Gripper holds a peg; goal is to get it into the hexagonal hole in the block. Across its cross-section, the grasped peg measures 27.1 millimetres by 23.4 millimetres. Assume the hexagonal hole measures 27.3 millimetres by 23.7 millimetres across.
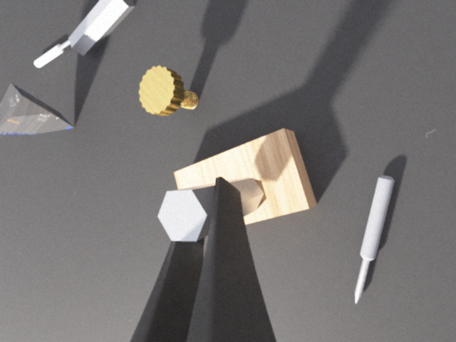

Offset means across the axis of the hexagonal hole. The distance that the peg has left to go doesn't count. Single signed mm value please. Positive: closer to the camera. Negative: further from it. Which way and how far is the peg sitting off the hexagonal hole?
3
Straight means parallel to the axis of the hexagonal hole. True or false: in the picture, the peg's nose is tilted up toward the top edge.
True
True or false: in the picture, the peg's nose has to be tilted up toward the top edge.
False
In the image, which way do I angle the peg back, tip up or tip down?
Tip down
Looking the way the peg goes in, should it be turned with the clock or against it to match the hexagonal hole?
With it
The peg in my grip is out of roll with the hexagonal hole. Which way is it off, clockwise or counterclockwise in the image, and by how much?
Counterclockwise, by 17.2°.
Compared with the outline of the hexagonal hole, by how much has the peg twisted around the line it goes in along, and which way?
Anticlockwise, 17.2°.
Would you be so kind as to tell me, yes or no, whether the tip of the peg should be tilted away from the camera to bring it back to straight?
No
